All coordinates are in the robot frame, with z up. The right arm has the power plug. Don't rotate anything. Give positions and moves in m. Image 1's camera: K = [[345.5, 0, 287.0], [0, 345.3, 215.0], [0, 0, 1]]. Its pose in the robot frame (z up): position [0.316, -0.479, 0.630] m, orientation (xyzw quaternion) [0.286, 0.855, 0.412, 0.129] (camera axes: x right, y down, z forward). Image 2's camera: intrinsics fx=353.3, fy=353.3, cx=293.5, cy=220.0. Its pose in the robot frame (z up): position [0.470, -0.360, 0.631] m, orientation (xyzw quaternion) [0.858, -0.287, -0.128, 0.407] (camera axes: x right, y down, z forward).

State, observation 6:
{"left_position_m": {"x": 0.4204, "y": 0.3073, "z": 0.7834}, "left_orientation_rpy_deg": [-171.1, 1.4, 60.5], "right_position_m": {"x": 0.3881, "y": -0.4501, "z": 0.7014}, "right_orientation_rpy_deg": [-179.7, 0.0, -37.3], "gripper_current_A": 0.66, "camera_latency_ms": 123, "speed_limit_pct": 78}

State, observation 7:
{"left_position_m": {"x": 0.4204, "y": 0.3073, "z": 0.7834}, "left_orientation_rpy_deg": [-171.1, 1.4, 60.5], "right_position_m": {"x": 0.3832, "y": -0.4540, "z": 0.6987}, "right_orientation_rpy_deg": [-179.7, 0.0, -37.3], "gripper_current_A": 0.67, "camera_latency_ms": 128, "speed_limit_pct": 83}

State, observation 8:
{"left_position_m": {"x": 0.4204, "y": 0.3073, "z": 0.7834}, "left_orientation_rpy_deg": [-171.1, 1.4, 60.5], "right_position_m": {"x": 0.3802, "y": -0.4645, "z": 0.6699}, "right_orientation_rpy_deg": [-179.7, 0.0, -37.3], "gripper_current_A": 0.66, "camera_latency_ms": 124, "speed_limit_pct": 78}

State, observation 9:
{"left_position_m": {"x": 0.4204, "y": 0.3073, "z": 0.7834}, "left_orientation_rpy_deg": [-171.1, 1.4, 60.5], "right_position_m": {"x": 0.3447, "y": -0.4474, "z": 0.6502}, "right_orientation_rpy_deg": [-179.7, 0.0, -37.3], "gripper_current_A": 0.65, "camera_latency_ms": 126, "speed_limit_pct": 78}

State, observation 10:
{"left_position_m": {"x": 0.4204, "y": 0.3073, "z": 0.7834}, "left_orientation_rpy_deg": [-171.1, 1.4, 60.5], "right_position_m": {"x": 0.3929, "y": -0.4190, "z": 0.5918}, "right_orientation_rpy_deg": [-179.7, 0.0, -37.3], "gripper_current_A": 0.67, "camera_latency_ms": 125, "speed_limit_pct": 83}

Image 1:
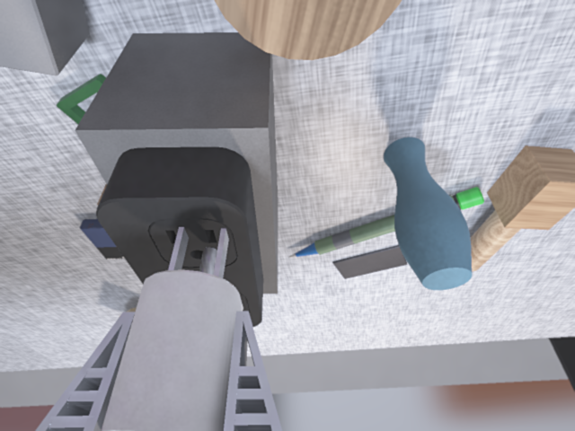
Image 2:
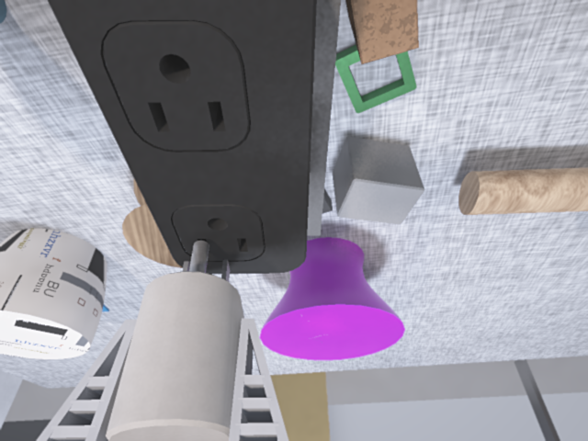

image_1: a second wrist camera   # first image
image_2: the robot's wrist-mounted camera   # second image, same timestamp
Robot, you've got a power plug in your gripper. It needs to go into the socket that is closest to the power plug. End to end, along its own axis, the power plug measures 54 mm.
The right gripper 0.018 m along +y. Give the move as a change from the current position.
{"x": 0.0000, "y": 0.0180, "z": 0.0000}
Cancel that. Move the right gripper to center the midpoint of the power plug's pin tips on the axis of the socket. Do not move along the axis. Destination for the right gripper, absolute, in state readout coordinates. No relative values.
{"x": 0.4017, "y": -0.4170, "z": 0.5918}
